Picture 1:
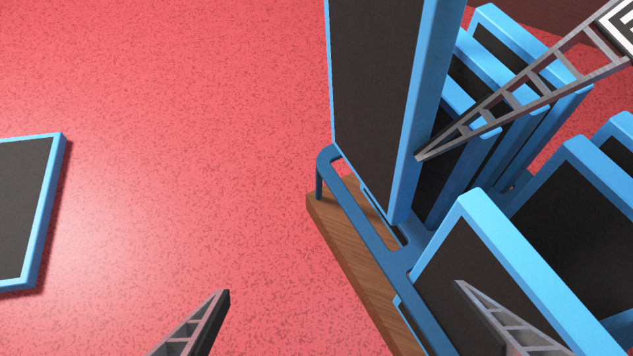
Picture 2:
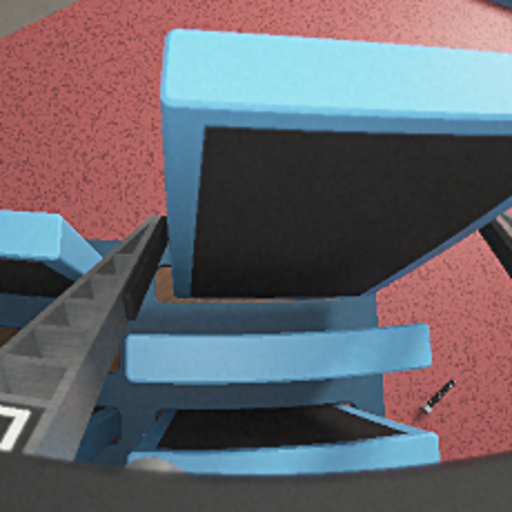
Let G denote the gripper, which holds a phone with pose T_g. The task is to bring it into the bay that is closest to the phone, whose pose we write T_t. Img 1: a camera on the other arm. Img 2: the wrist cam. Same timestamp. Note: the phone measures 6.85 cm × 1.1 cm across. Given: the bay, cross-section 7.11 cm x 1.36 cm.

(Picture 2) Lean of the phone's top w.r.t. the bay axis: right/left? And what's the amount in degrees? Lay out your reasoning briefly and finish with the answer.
Tip at [274, 284]
50 mm back along its center line: [302, 249]
If it were straight, that would be at [294, 261]
The difference has a component of 7.7 px right
At about 3.78 px/mm, that's 7.7 / 3.78 = 2.0 mm
Its top leans asin(2.0 / 50) = 2° that way, so its tip points left
=> 2° right

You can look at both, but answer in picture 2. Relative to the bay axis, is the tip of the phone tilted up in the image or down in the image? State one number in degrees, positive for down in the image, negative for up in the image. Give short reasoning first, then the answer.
Tip at [274, 284]
50 mm back along its center line: [302, 249]
If it were straight, that would be at [294, 261]
The difference has a component of 12.6 px up in the image
At about 3.7 px/mm, that's 12.6 / 3.7 = 3.4 mm
Its top leans asin(3.4 / 50) = 4° that way, so its tip points down in the image
=> 4

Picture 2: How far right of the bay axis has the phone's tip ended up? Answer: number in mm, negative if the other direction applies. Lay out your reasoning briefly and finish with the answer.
Tip at [274, 284], bay at [251, 284]
Gap along the axis ≈ 14.1 mm
Pushed straight in, it lands at [269, 289]
Its miss has a component of 18.1 px right
Scale that way ≈ 2.72 px/mm
Offset = 18.1 / 2.72 = 6.7 mm
=> 6.7

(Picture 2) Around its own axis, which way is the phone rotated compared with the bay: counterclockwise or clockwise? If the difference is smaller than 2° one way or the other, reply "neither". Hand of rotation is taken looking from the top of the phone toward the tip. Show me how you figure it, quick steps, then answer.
Across its tip, its midline runs from [175, 282] to [367, 282]
Matched to the bay, that would run from [175, 284] to [367, 280]
So it's rolled about 1° clockwise
=> neither

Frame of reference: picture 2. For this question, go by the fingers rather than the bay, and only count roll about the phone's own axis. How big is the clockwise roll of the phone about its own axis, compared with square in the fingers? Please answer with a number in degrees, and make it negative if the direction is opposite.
-1
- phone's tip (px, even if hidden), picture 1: [367, 177]
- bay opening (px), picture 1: [367, 198]
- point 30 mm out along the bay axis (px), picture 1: [374, 171]
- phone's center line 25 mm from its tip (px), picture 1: [369, 151]
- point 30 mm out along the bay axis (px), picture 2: [258, 273]
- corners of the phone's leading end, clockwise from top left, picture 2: [175, 268], [366, 269], [368, 295], [175, 296]
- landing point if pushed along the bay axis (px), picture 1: [364, 189]

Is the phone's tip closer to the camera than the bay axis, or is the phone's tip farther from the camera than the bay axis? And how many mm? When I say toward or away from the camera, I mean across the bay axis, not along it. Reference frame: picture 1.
6.1 mm farther
